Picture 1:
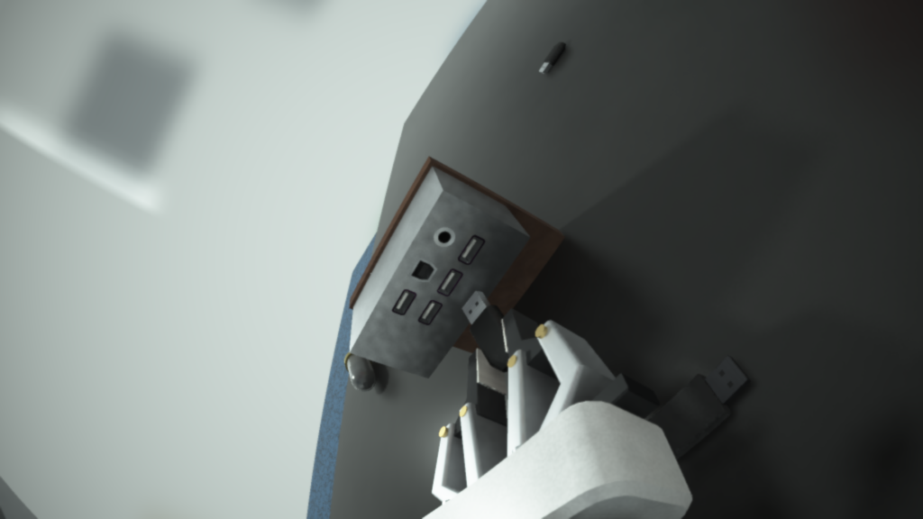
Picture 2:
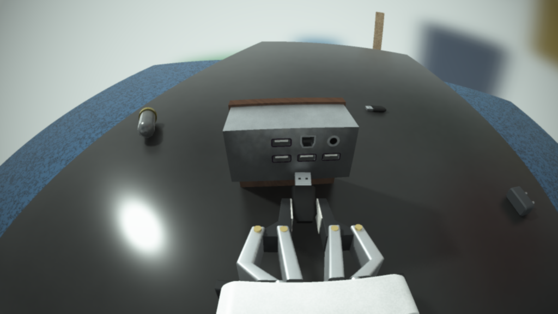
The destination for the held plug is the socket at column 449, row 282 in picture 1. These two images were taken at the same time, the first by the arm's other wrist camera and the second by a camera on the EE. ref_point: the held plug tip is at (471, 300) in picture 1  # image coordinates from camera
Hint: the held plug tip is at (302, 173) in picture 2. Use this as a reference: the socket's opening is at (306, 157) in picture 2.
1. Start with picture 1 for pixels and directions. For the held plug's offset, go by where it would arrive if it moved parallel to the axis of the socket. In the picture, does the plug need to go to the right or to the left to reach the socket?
It needs to go to the left.

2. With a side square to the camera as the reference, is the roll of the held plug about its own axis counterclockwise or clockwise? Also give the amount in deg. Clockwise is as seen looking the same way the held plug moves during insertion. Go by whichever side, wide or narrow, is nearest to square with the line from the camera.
Counterclockwise, 31.6 degrees

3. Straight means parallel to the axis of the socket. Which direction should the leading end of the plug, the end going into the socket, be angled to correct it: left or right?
right

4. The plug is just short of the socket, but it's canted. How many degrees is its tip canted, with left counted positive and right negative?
+10.4°

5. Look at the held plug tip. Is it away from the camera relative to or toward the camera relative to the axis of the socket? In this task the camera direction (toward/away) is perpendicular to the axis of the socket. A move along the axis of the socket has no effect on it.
Away
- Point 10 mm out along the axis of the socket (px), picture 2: (308, 166)
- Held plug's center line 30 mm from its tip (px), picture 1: (501, 347)

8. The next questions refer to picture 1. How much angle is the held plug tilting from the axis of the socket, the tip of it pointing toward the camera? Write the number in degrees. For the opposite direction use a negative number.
16.1

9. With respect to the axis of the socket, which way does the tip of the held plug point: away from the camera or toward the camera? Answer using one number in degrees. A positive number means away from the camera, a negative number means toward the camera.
-16.1
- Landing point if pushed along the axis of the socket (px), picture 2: (302, 172)
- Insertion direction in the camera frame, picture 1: [-0.18, -0.47, 0.86]
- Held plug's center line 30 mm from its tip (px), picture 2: (304, 209)
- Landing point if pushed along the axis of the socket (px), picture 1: (471, 297)
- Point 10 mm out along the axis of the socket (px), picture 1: (453, 294)

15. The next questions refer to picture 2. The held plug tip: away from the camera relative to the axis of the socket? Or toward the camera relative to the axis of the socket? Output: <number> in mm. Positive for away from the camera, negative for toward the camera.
12.7

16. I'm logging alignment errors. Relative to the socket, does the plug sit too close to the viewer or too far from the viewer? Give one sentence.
It sits too far from the viewer.

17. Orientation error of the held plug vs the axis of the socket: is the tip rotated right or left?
Right

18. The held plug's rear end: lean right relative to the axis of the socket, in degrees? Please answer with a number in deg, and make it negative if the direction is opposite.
-7.0
